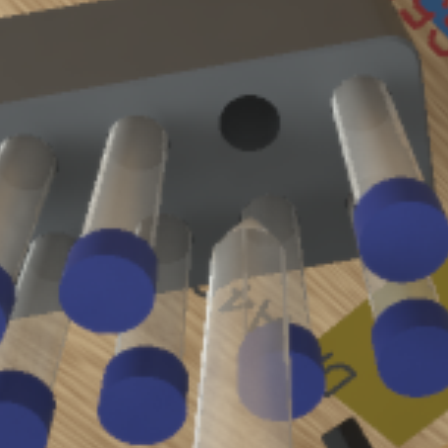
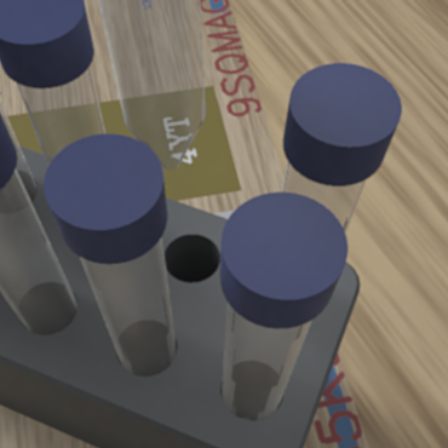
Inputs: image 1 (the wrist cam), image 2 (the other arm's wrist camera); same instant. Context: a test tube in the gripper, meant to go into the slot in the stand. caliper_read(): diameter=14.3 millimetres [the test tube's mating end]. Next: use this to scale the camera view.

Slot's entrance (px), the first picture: (249, 123)
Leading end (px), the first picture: (249, 225)
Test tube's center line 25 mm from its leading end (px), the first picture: (247, 297)
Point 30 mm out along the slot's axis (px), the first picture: (252, 182)
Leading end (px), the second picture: (170, 163)
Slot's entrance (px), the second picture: (192, 258)
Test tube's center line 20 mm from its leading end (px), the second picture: (160, 79)
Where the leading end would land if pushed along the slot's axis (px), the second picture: (180, 268)
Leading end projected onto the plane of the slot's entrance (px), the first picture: (246, 139)
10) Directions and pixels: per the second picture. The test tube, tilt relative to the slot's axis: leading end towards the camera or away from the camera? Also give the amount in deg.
1° towards
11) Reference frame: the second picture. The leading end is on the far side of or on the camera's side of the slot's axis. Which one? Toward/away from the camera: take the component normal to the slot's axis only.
Camera's side
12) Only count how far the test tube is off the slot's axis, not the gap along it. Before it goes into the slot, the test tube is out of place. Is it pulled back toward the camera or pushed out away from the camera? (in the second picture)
Pulled back
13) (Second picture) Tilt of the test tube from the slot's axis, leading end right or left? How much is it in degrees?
2° right
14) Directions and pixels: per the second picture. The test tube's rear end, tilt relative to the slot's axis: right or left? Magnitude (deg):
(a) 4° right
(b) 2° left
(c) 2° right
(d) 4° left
b
